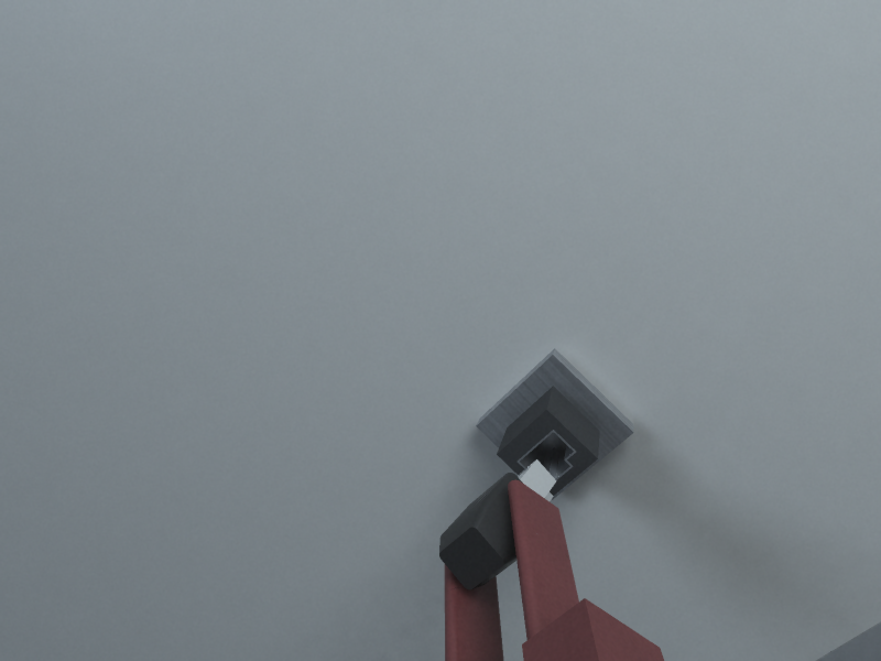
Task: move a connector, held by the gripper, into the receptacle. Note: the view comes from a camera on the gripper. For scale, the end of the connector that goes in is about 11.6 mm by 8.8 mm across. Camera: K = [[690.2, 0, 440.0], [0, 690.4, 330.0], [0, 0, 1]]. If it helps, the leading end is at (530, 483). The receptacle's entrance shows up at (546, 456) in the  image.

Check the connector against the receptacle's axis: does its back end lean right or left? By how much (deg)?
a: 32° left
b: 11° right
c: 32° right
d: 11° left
d
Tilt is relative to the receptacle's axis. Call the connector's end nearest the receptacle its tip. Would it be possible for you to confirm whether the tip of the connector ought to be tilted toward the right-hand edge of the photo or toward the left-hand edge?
It ought to be tilted toward the left-hand edge.
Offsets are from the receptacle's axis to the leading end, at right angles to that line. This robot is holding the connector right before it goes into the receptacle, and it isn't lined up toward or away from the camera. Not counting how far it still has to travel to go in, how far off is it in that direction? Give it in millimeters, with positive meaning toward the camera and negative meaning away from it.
-3 mm
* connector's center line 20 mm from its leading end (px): (500, 521)
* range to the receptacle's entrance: 17.4 cm
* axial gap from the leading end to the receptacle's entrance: 9 mm
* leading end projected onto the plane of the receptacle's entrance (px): (534, 465)
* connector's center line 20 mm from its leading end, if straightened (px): (518, 528)
